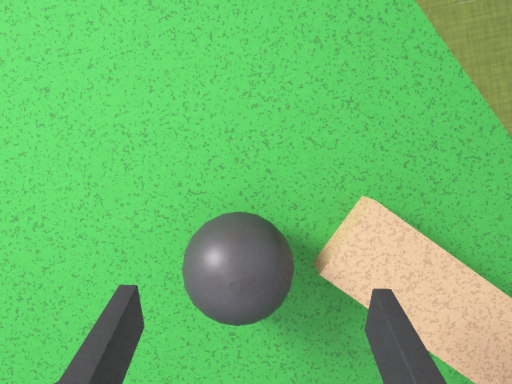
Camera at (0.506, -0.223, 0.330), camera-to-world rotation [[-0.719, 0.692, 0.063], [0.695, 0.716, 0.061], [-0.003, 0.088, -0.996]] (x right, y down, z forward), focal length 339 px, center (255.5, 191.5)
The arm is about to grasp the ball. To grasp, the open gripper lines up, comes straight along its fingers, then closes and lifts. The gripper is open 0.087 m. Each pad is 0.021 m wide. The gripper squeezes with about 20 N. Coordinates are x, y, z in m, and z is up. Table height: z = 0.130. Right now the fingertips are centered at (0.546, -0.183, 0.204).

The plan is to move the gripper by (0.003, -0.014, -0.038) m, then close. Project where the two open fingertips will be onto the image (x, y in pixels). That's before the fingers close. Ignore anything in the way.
(142, 258) and (319, 260)

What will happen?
It's held firmly, and lifts cleanly.

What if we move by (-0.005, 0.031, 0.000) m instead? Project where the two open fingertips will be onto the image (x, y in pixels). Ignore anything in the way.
(208, 354) and (433, 357)

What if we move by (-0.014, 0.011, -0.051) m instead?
(206, 262) and (370, 265)

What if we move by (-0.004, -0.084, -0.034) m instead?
(43, 146) and (229, 148)

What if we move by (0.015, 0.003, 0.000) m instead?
(120, 338) and (345, 342)
